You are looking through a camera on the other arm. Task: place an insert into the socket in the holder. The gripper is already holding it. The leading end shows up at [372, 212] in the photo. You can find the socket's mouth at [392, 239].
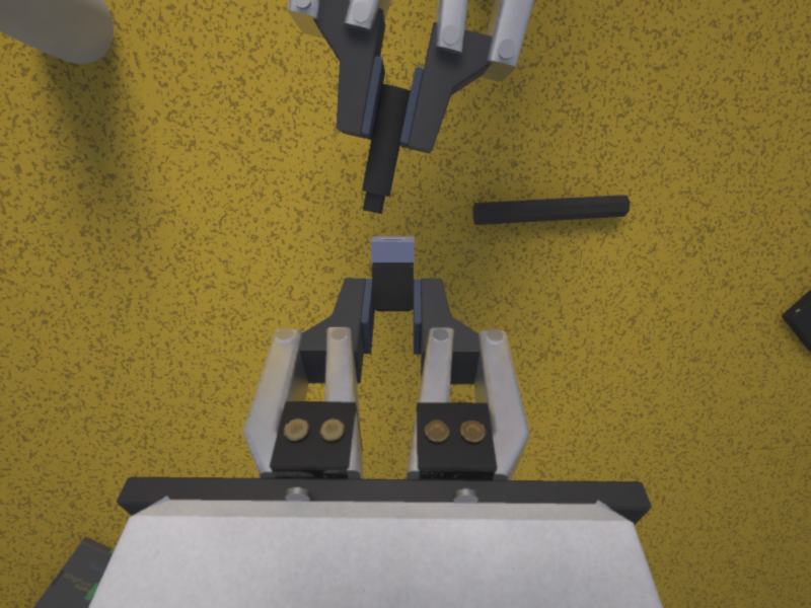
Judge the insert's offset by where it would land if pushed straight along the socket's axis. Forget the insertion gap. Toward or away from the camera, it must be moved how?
Toward the camera

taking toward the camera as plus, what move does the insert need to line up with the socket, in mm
+2 mm
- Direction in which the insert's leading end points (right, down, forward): [-0.21, 0.94, 0.27]
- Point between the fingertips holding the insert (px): [385, 141]

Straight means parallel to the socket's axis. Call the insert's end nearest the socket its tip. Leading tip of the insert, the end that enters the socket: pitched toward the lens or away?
Toward the lens

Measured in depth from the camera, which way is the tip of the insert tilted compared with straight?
Toward the camera
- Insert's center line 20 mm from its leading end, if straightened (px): [370, 144]
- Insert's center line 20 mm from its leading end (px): [385, 145]
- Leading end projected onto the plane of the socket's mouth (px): [372, 237]
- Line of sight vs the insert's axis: 85°
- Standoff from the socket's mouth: 8 mm

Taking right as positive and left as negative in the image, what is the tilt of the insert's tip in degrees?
-13°

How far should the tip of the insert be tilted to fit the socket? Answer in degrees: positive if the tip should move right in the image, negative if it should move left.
+13°
